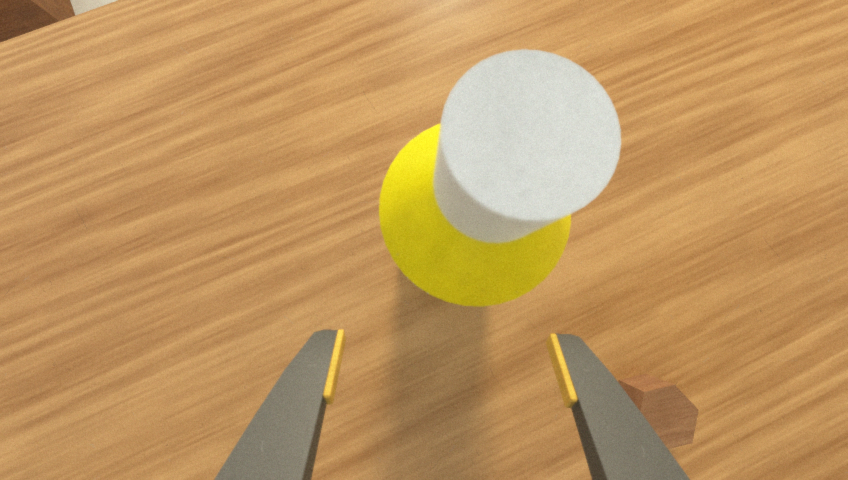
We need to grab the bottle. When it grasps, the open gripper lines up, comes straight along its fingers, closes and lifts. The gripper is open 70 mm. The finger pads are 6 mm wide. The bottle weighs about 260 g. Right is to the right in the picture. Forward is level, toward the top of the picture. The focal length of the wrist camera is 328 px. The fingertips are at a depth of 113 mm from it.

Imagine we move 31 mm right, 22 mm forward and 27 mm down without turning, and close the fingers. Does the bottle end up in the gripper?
No.

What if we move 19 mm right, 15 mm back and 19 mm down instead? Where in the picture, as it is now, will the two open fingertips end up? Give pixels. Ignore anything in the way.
(401, 367) and (577, 369)

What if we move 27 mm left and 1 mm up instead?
(266, 334) and (470, 337)

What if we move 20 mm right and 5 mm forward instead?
(403, 317) and (603, 321)

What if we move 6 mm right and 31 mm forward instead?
(363, 245) and (558, 249)

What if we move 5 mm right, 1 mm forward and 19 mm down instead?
(368, 323) and (542, 326)

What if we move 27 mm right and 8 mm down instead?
(422, 330) and (609, 333)

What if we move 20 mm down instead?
(356, 326) and (528, 329)

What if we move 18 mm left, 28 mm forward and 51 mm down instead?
(334, 263) and (471, 266)
